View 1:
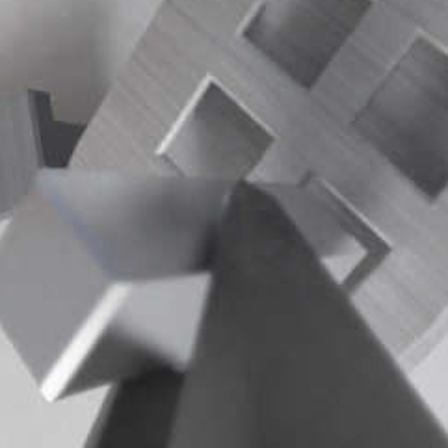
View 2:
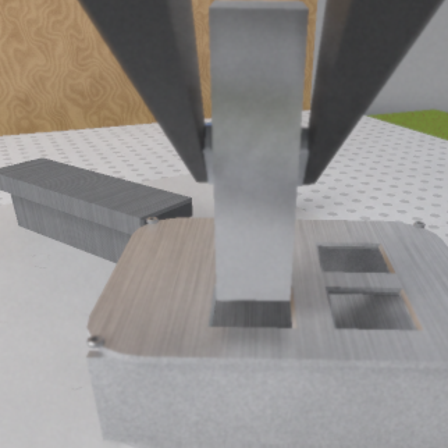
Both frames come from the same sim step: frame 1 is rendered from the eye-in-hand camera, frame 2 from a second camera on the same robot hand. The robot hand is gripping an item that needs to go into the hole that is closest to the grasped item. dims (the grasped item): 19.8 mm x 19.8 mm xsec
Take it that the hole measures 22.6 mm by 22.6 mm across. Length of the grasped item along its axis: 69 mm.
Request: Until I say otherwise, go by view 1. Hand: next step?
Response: It's lined up and straight, so guide it straight in.
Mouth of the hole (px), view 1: (315, 248)
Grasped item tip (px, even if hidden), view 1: (303, 253)
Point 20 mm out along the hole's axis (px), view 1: (267, 254)
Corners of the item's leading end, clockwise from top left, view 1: (299, 192), (361, 251), (307, 315), (251, 254)
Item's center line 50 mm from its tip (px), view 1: (140, 272)
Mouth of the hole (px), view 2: (253, 305)
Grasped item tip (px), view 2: (253, 286)
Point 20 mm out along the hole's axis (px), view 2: (254, 242)
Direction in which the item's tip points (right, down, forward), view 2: [-0.01, 0.83, 0.56]
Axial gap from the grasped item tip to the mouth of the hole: 6.7 mm
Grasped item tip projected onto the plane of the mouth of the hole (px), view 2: (253, 306)
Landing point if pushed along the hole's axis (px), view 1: (318, 251)
